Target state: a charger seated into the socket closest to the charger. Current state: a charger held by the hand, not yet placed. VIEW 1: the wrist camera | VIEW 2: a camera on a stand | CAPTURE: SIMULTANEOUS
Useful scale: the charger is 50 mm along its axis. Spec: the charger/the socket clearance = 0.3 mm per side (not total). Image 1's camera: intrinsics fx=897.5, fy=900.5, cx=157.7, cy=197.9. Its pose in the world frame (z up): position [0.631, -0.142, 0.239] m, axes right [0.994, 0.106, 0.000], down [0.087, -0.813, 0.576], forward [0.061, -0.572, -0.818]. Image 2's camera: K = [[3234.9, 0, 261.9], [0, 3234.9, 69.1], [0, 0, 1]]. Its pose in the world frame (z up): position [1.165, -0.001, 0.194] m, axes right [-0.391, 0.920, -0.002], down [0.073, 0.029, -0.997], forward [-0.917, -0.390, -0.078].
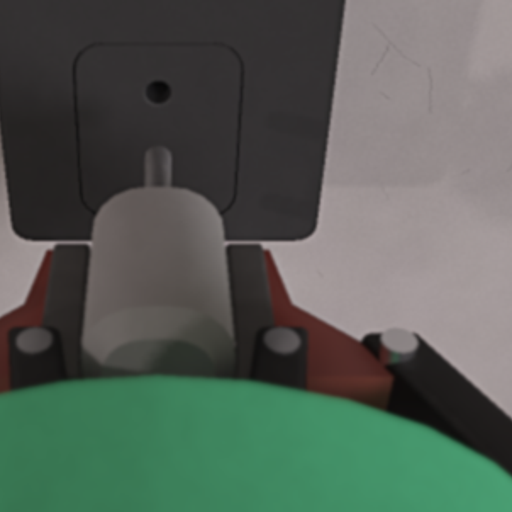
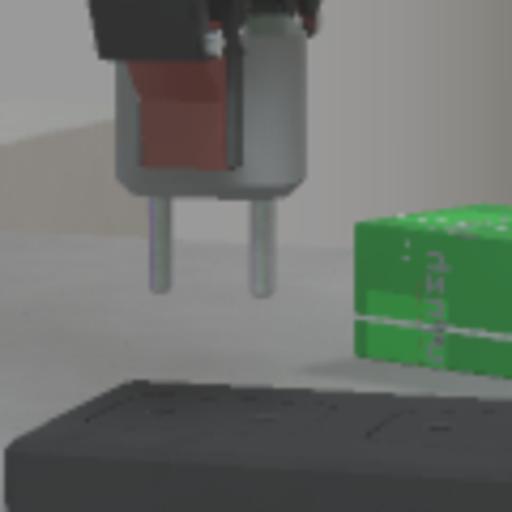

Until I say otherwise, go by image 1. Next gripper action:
It's lined up and straight, so push it straight in.
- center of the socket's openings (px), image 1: (158, 135)
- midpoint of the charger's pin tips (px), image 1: (158, 200)
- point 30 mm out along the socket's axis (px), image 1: (158, 227)
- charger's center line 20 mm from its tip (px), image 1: (158, 273)
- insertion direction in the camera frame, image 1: [0.00, -0.58, 0.82]
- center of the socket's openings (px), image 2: (211, 414)
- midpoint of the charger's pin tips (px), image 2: (211, 292)
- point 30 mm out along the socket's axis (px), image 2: (211, 248)
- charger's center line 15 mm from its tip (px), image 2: (210, 209)
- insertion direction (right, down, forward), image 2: [0.00, 1.00, 0.08]
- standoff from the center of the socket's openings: 0.022 m
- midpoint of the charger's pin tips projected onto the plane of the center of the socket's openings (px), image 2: (211, 414)
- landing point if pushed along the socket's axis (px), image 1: (158, 135)

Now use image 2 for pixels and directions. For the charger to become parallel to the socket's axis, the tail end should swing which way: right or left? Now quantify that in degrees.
0°

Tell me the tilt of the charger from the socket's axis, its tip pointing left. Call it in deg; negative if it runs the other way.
0
